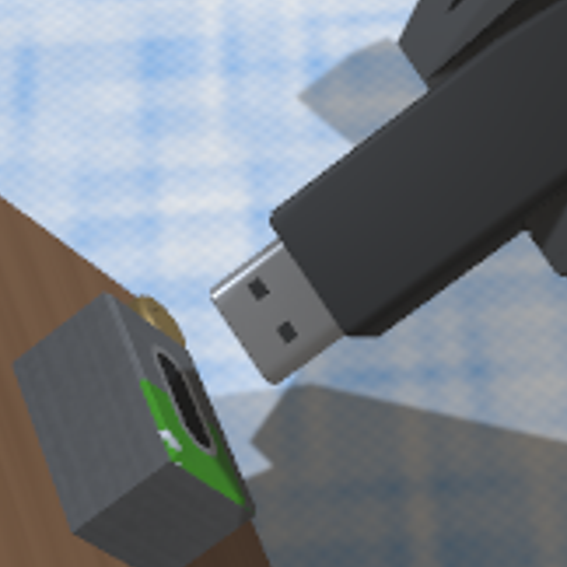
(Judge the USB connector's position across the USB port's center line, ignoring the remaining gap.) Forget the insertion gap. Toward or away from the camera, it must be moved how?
Toward the camera

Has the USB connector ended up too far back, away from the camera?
Yes

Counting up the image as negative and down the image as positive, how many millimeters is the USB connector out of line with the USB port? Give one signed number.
-1 mm
